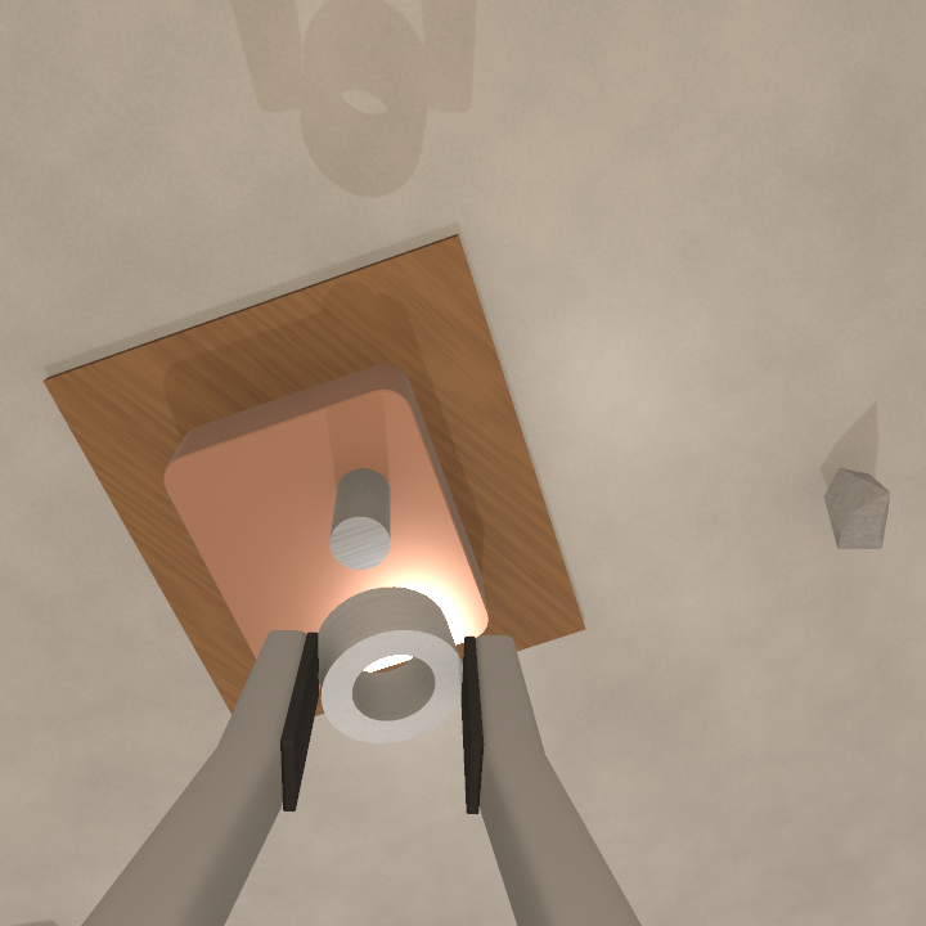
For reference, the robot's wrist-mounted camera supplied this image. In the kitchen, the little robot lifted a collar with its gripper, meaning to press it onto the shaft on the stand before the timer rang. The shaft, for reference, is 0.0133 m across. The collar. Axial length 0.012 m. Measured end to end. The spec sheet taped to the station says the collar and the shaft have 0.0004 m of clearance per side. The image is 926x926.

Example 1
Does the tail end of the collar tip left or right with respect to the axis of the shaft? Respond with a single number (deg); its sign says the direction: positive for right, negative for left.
9.2
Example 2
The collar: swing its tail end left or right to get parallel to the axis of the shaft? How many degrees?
9.2° left
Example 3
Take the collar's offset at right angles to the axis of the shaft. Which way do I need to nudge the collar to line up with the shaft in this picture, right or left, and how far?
Left, 5 mm
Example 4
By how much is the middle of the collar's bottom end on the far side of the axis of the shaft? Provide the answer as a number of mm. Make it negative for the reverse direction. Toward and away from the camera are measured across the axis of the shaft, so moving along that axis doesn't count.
-1
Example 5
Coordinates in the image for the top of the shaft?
[360, 543]
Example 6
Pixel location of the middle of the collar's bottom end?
[382, 641]
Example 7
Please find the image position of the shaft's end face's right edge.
[390, 544]
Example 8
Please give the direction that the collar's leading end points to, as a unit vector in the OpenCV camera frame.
[-0.23, -0.44, 0.86]
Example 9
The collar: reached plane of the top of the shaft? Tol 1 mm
No
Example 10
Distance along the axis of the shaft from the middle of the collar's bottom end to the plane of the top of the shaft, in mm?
38 mm
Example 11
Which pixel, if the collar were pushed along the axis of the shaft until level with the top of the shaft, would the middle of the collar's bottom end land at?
[384, 541]
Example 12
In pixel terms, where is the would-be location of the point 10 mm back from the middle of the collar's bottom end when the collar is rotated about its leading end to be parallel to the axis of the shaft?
[382, 676]
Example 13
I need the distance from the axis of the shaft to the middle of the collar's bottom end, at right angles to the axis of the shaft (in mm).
5
